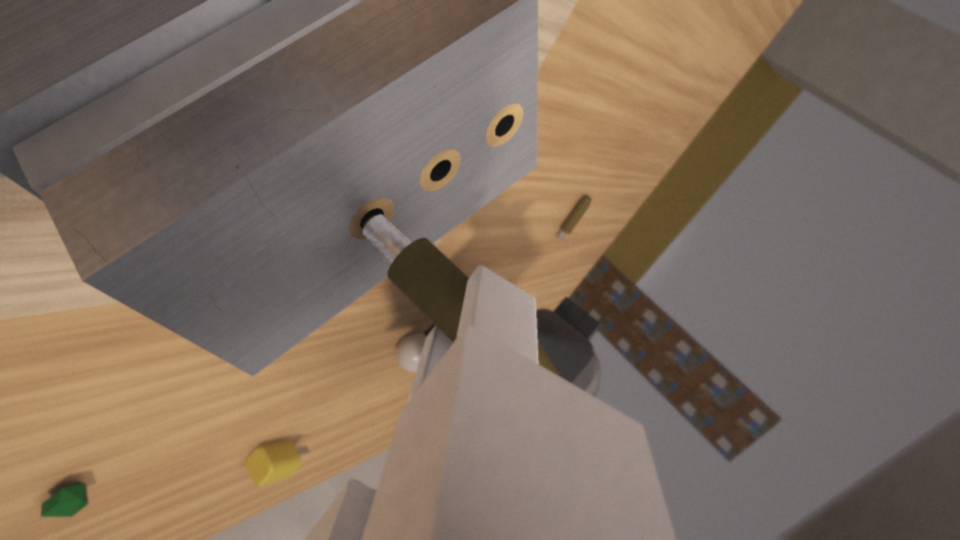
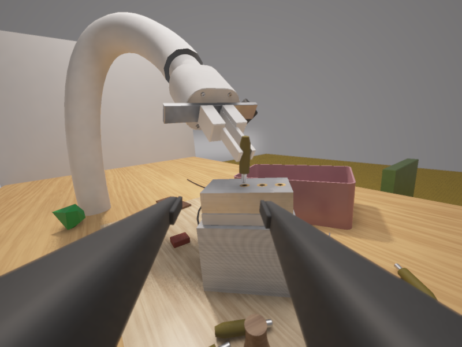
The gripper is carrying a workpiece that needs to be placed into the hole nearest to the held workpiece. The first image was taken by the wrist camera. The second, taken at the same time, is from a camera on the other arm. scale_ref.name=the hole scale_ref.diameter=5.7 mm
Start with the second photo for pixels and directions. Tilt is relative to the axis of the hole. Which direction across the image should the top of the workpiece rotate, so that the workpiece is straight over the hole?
Left
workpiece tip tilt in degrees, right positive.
-5
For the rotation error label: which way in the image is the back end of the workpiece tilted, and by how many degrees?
Right, 5°
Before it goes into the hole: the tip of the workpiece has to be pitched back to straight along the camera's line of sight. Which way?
Toward the lens
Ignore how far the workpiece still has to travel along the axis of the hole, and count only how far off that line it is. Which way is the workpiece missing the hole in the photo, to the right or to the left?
It's missing it to the left.
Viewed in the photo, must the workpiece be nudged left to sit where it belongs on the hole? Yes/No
No
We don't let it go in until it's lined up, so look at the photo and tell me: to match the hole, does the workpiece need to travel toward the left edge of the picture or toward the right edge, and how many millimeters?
Toward the right edge, 1 mm
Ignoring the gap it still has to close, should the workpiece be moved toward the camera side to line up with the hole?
Yes
